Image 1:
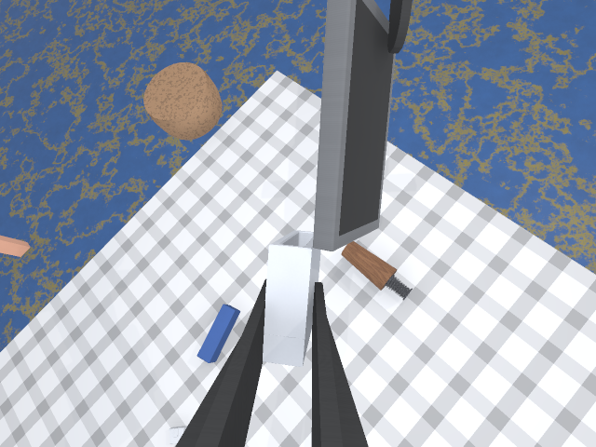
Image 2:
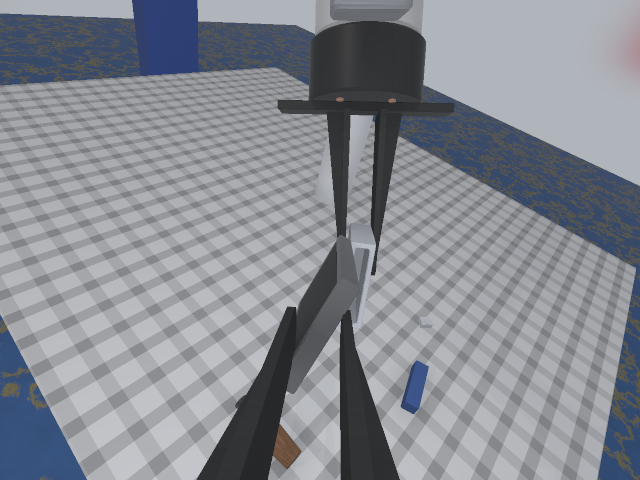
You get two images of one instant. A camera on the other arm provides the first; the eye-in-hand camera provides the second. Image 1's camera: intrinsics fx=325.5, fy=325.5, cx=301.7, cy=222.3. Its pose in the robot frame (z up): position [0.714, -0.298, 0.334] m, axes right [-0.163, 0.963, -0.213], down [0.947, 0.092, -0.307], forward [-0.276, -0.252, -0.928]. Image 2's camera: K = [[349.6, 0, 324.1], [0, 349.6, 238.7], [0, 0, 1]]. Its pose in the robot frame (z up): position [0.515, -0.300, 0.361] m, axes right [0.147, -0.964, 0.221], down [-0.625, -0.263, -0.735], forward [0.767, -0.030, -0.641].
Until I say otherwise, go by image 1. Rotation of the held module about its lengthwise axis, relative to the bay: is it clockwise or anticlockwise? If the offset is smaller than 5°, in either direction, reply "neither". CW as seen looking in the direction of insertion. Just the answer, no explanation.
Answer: Clockwise
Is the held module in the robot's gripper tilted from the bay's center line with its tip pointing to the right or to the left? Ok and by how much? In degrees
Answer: Right, 1°
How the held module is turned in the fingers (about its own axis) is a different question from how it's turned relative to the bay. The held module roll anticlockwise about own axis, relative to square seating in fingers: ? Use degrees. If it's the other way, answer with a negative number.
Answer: -27
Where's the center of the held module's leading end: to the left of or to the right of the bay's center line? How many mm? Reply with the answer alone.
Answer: Right, 22.2 mm
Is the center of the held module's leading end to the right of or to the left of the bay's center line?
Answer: Right
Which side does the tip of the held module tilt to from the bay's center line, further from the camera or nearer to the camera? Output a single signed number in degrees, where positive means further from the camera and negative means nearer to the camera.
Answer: 7
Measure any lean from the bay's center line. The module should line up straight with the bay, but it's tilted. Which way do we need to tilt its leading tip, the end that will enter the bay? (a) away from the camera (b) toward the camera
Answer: b
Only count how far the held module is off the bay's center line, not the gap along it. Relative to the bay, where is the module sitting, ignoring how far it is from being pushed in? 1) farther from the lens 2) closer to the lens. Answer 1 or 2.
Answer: 2
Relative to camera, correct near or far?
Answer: Far
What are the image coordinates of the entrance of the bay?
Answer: (301, 237)
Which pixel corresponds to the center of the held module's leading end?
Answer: (350, 236)
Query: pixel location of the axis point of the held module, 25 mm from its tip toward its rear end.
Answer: (355, 178)
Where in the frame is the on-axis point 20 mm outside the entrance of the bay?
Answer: (304, 194)
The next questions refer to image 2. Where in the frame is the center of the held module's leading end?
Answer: (324, 273)
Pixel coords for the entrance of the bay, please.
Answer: (356, 287)
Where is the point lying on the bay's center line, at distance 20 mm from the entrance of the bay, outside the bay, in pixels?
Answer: (357, 302)
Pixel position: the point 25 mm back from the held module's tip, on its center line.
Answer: (322, 285)
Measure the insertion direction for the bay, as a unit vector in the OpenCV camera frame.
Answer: [0.06, -0.32, 0.95]
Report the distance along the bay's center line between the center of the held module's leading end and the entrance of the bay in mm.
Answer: 3.4 mm
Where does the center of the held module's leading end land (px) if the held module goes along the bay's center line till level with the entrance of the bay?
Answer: (324, 270)
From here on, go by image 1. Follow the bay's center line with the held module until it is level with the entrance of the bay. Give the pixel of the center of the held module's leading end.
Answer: (349, 244)
